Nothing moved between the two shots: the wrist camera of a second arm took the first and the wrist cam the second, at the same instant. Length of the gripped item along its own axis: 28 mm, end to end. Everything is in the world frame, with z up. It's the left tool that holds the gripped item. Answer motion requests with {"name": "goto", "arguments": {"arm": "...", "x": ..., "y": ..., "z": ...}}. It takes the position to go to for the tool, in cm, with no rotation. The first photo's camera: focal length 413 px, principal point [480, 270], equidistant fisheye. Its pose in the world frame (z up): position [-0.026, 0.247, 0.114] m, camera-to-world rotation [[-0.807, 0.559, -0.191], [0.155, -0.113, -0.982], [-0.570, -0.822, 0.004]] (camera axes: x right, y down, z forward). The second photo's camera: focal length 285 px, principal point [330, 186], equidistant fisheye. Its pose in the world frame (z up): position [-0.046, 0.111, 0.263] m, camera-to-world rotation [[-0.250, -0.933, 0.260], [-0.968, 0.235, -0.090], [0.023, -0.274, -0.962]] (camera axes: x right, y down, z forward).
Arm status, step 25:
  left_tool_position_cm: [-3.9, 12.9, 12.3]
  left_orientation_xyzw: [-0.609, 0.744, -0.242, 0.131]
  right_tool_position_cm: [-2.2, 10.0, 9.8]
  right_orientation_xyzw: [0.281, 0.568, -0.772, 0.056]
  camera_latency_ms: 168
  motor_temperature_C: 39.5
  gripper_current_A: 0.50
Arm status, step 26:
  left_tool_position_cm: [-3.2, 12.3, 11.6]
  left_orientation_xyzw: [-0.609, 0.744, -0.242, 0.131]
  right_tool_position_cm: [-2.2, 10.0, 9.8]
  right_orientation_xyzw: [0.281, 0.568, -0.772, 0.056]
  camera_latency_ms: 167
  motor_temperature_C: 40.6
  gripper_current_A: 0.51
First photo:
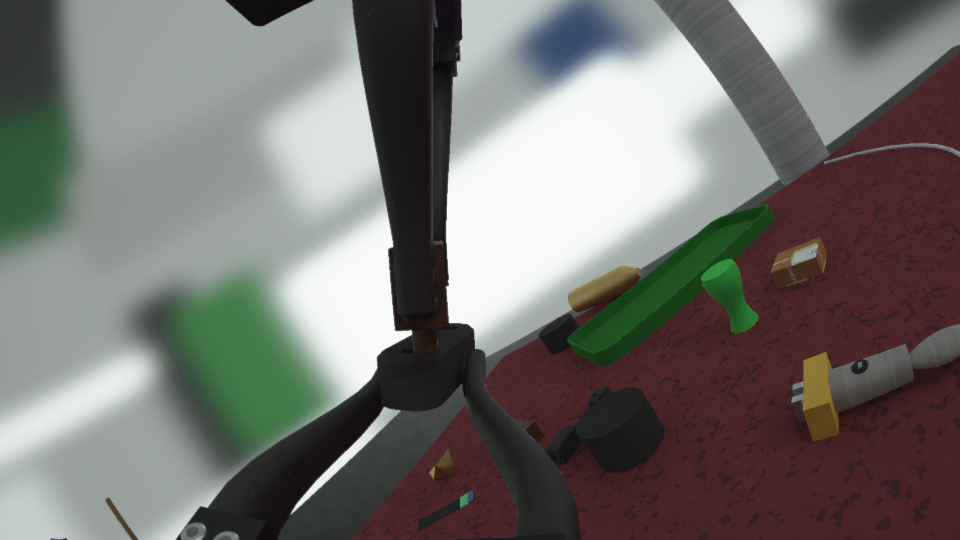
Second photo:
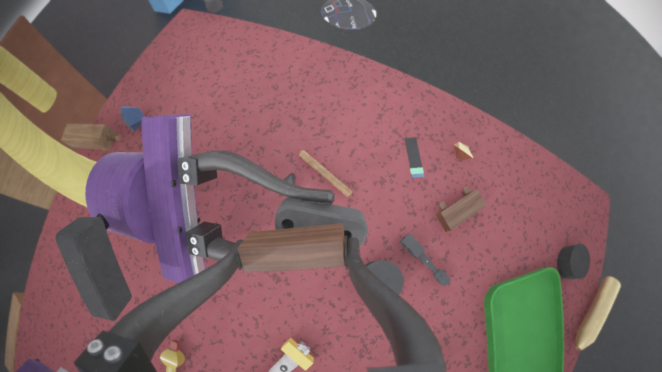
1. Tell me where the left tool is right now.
[-3.2, 12.3, 11.6]
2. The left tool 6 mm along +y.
{"name": "goto", "arguments": {"arm": "left", "x": -3.2, "y": 12.9, "z": 11.6}}
